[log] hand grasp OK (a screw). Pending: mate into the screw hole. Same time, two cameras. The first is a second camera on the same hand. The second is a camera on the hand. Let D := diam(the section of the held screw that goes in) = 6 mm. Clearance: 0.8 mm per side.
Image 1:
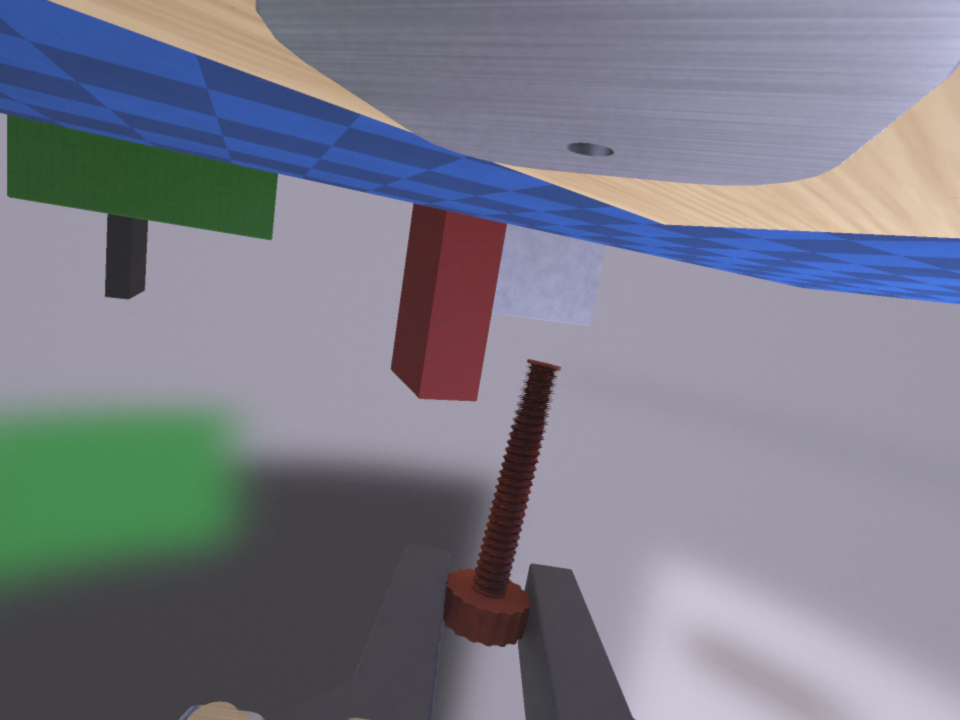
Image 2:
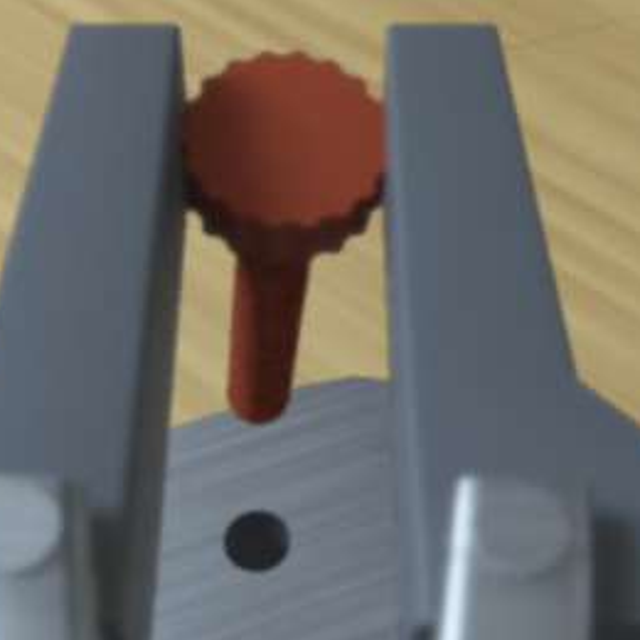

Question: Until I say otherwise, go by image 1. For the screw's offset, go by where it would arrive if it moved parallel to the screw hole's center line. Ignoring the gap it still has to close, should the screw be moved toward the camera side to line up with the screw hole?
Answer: No
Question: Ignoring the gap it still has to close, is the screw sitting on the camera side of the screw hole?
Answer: Yes
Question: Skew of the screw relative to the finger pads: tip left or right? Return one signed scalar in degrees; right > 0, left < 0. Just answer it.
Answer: 5
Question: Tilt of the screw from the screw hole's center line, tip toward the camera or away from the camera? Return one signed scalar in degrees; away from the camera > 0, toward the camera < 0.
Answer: 11
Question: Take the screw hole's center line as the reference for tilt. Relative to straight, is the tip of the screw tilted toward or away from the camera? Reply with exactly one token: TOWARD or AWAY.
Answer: AWAY
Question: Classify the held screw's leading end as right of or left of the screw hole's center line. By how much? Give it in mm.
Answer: Left, 0.6 mm
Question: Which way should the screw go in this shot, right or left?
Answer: It should go right.
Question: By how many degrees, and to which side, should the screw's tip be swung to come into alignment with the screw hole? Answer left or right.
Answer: 3 degrees, left
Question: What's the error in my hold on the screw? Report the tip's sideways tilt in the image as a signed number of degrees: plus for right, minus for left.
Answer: 3°
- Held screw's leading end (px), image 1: (544, 362)
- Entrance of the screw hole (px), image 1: (589, 149)
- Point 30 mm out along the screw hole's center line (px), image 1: (553, 335)
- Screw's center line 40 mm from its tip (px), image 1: (485, 601)
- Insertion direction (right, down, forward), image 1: [0.16, -0.97, -0.18]
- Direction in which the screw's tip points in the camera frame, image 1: [0.24, -0.97, 0.00]
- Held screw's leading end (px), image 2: (258, 396)
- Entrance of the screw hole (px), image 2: (257, 540)
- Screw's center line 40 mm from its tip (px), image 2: (283, 160)
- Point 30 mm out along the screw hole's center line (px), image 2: (247, 387)
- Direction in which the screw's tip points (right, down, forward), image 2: [-0.08, 0.55, 0.83]
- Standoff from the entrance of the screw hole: 34.3 mm
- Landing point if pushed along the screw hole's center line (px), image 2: (267, 573)
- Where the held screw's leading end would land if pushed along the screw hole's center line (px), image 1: (587, 142)
